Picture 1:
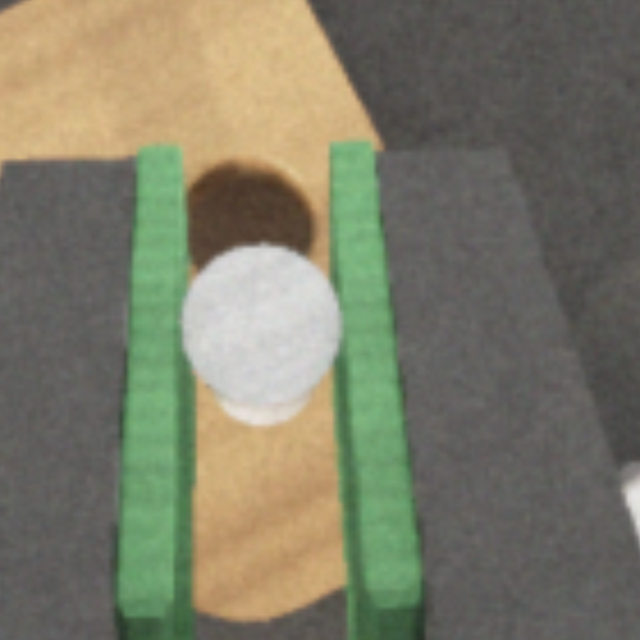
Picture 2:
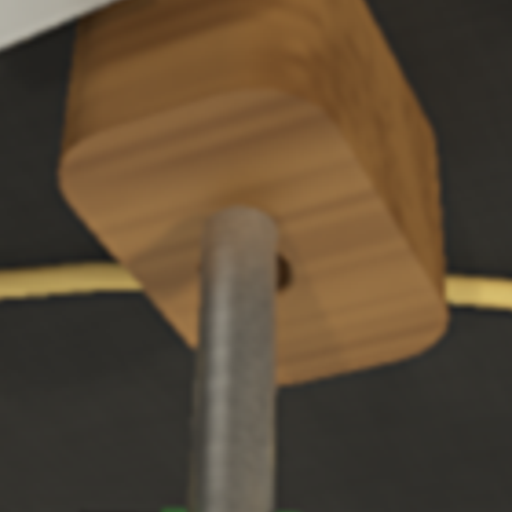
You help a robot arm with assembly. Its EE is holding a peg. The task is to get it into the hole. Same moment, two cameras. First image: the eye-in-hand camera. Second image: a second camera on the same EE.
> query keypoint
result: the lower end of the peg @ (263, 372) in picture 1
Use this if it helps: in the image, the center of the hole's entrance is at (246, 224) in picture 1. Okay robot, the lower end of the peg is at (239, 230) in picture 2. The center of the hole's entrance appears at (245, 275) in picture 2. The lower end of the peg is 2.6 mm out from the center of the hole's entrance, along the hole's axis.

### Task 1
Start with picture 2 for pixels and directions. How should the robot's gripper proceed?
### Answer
Move the peg 0.1 cm right and 1.1 cm away from the camera. Then push it straight in.
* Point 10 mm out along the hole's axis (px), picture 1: (245, 208)
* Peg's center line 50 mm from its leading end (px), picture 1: (261, 328)
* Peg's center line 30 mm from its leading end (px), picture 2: (231, 491)
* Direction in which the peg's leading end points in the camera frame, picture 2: [0.04, -0.80, 0.59]
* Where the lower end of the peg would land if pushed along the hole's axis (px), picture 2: (240, 211)
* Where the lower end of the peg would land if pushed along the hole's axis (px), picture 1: (263, 373)
